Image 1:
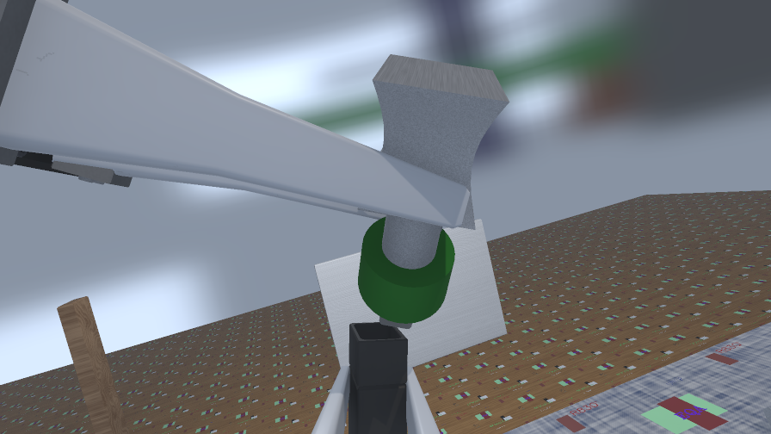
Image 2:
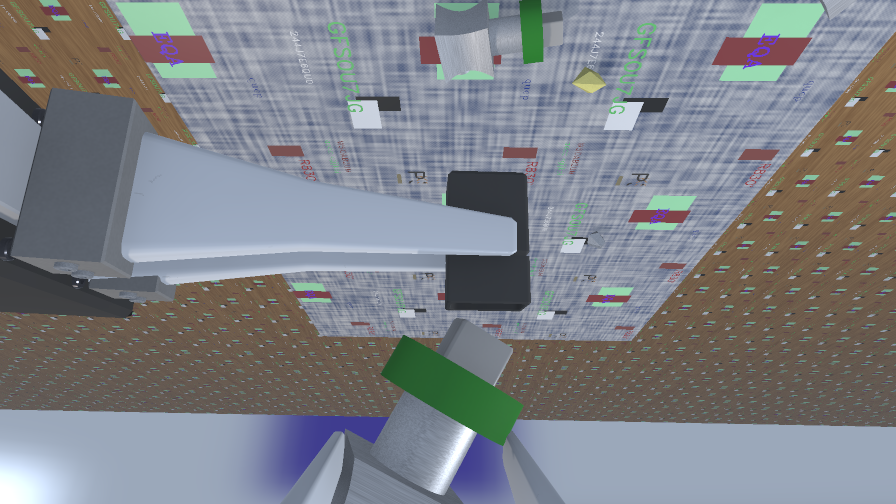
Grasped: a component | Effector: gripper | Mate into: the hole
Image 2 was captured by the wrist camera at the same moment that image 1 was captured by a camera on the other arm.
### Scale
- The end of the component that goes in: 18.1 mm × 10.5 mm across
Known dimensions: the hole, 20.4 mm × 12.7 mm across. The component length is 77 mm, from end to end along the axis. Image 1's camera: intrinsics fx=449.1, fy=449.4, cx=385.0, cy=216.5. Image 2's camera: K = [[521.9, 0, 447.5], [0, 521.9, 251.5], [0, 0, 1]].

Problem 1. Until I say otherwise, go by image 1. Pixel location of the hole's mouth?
(376, 330)
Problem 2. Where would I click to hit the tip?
(397, 309)
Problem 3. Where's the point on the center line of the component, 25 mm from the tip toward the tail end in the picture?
(408, 246)
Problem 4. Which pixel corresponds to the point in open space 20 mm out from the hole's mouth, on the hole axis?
(377, 269)
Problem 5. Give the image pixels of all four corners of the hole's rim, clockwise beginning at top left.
(353, 323), (389, 322), (402, 338), (362, 339)
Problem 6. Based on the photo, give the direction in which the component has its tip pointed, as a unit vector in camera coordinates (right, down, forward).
[-0.13, 0.87, 0.48]
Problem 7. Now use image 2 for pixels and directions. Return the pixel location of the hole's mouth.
(486, 307)
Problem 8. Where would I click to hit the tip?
(484, 333)
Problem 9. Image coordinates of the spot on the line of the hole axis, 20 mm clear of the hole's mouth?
(486, 378)
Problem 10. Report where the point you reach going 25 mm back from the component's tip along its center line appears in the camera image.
(442, 409)
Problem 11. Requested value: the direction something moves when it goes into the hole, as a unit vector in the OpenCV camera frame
[0.01, -0.97, 0.25]
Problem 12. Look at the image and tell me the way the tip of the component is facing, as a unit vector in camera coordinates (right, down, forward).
[0.50, -0.84, 0.21]
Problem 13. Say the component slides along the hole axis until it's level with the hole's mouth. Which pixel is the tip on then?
(484, 310)
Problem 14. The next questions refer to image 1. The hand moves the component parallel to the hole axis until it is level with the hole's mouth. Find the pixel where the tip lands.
(397, 329)
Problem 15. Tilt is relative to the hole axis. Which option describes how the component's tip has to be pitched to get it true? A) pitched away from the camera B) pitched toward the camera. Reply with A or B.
B
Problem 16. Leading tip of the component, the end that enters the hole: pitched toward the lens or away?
Away
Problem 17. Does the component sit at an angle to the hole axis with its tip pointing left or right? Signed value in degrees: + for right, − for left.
-7
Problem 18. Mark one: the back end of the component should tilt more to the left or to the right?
left
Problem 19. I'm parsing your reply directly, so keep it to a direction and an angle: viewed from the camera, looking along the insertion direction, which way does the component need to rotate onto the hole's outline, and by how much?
counterclockwise 16°
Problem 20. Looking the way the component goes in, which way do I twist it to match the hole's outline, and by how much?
Counterclockwise, 16°
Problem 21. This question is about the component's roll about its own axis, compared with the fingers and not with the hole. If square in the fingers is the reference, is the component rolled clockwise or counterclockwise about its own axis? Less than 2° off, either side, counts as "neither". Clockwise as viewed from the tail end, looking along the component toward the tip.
Clockwise
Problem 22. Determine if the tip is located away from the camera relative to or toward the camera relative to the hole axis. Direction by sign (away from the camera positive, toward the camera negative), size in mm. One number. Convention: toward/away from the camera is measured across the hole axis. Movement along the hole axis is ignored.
1.5
